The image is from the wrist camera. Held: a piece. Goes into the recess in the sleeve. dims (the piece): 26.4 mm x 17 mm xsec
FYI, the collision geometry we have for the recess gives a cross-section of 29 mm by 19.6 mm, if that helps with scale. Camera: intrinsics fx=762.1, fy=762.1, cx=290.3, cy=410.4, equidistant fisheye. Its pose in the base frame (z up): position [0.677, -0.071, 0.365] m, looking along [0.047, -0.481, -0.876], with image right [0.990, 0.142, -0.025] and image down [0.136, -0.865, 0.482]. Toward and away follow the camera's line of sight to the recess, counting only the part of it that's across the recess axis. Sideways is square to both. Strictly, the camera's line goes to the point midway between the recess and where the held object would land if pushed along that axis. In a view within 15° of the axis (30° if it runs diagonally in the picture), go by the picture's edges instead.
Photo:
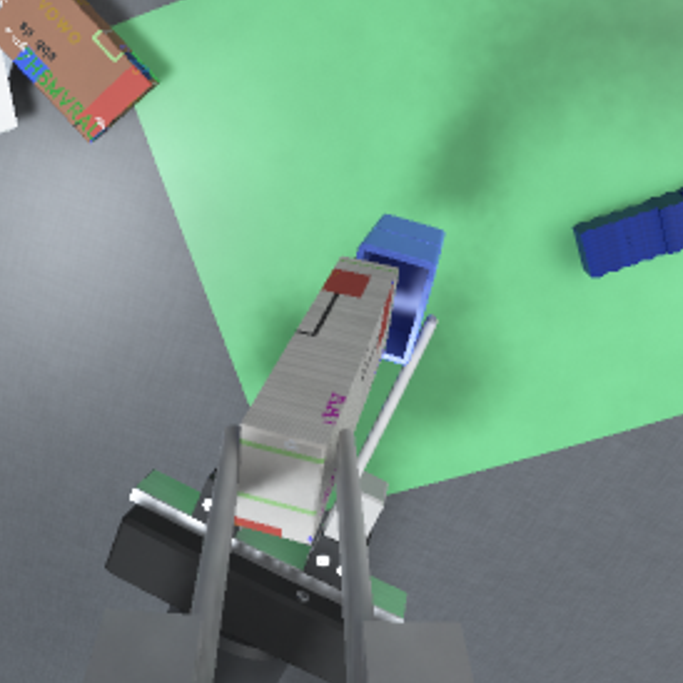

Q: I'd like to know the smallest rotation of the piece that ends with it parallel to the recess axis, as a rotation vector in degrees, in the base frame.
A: [-9, 1, -2]

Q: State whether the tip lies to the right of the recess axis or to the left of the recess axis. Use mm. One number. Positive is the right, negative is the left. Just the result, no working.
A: -5.8

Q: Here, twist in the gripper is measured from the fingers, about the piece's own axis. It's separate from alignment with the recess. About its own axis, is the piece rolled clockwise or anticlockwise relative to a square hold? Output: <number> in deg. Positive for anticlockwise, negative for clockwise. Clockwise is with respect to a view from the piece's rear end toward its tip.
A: -4

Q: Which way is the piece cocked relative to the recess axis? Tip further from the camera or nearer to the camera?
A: nearer

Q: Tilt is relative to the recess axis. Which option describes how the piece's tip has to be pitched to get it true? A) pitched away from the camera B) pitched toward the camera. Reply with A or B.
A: A

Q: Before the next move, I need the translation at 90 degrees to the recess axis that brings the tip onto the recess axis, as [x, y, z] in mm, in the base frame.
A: [5.7, -0.7, 1.3]

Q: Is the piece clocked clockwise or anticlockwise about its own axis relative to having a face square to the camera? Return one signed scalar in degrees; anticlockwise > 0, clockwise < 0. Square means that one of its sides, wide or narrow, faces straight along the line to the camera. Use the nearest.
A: 14

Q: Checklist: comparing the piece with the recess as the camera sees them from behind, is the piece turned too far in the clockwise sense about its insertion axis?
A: No

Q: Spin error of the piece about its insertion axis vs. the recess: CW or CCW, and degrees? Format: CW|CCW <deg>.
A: CCW 5

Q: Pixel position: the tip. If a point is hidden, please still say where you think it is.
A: x=364, y=301

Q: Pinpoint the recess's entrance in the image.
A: x=384, y=305

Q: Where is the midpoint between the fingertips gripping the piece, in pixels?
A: x=288, y=450

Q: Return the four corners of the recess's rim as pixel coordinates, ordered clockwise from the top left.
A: x=364, y=250, x=429, y=269, x=403, y=358, x=341, y=340

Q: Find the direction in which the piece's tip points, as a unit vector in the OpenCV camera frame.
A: [0.27, -0.53, 0.80]

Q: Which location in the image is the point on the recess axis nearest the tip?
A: x=383, y=308

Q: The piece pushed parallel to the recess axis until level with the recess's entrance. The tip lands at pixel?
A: x=365, y=298

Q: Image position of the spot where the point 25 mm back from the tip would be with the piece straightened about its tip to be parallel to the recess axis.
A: x=350, y=327
